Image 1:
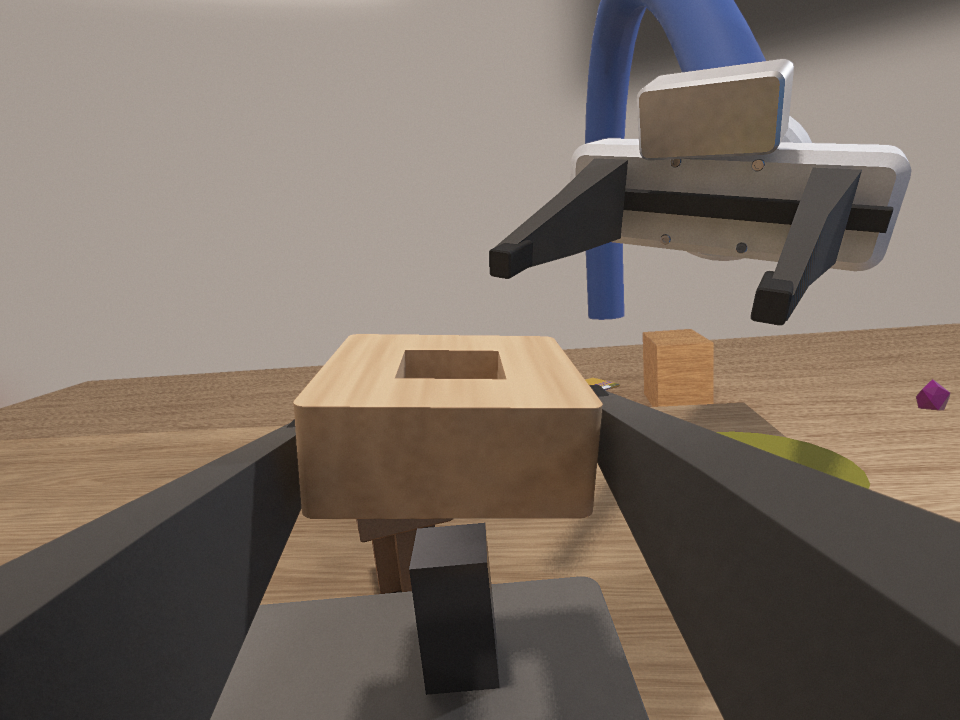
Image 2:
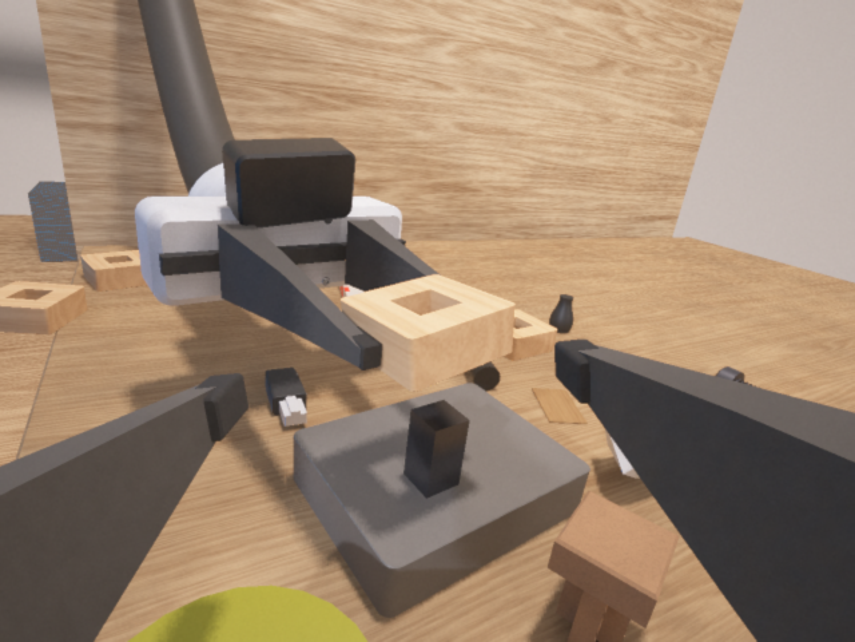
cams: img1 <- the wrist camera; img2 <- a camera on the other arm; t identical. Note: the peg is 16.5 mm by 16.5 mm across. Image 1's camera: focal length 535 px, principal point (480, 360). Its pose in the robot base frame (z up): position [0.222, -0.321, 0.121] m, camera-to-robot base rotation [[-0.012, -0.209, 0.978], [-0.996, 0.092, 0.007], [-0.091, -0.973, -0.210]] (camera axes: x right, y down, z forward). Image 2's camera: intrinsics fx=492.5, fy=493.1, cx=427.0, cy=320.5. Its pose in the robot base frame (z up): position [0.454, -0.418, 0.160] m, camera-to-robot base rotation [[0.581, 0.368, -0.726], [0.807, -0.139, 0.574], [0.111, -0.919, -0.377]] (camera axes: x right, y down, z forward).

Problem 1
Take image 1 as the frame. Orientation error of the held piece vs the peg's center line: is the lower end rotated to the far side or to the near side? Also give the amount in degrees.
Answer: 4° to the far side

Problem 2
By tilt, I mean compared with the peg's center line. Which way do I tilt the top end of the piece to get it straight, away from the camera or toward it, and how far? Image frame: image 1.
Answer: Away from the camera, 4 degrees

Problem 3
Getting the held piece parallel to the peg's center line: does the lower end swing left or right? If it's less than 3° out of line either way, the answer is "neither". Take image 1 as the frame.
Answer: right

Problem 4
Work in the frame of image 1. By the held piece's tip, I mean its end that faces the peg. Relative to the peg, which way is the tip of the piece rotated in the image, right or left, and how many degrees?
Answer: Left, 6 degrees

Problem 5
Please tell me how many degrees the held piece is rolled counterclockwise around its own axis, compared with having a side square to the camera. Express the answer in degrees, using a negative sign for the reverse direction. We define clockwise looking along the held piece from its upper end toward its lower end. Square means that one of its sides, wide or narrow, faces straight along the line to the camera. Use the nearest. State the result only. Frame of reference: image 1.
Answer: 0

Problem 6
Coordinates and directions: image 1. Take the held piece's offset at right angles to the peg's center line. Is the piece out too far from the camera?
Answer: No

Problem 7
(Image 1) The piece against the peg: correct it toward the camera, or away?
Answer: away

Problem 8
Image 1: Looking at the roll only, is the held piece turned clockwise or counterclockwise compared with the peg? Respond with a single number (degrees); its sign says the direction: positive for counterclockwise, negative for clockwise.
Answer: 2

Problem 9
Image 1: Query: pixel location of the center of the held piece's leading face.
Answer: (450, 454)

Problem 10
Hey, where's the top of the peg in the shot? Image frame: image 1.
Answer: (449, 544)

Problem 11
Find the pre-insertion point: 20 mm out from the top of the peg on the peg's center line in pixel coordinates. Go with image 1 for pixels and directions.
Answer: (440, 461)

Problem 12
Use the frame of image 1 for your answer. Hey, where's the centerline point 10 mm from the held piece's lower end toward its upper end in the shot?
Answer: (451, 406)

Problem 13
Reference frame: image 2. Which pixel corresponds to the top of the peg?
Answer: (440, 414)

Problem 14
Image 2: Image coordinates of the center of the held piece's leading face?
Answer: (426, 348)

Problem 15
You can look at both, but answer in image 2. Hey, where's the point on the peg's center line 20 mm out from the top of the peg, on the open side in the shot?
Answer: (446, 369)

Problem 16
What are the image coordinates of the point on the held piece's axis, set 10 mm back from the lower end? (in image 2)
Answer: (426, 323)

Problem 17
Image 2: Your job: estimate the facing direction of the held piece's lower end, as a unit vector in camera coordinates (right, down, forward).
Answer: [0.02, 0.92, 0.39]

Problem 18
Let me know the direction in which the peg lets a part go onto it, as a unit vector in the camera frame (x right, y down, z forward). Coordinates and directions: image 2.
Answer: [-0.11, 0.92, 0.38]

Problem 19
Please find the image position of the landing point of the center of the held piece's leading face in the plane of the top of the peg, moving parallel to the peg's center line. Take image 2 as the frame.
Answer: (419, 404)

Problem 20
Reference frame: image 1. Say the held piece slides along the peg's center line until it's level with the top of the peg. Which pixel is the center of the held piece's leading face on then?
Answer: (463, 567)

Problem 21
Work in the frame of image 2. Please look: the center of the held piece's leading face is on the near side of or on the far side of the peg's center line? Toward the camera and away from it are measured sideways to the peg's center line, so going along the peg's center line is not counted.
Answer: far side
